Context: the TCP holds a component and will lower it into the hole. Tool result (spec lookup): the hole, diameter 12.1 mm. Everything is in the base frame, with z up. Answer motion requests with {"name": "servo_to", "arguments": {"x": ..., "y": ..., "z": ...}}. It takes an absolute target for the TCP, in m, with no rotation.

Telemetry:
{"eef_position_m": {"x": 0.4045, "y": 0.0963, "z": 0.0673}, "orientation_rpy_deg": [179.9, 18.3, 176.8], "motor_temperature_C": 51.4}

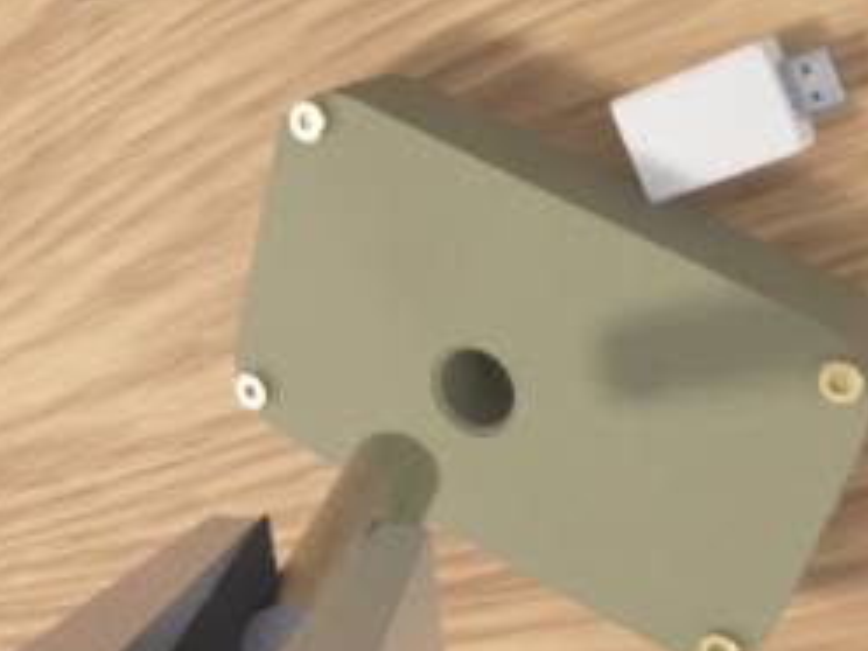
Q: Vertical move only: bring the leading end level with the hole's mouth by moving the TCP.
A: {"name": "servo_to", "arguments": {"x": 0.4045, "y": 0.0963, "z": 0.0439}}

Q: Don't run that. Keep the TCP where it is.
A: {"name": "servo_to", "arguments": {"x": 0.4045, "y": 0.0963, "z": 0.0673}}
